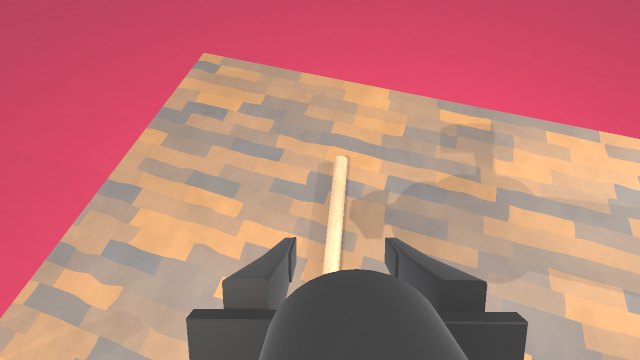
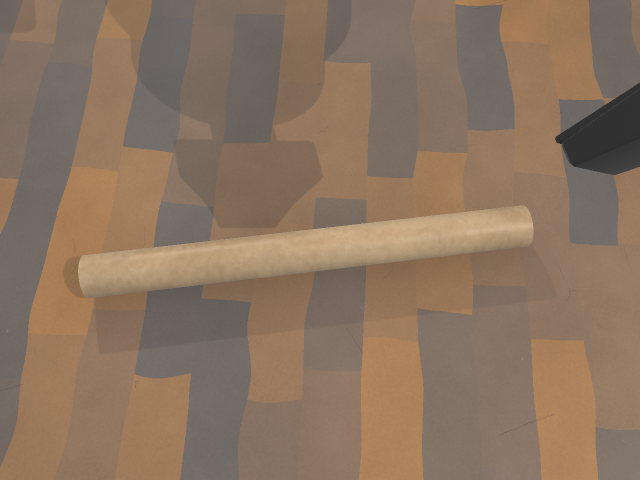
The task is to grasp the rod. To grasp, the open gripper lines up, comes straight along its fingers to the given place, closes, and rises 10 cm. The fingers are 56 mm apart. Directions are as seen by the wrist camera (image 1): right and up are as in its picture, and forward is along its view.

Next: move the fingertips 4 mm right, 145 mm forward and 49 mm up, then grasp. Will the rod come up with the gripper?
Yes

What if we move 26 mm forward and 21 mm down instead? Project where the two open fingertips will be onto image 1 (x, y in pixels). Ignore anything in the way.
[299, 268] and [375, 268]

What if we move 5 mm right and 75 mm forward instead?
[309, 227] and [369, 227]
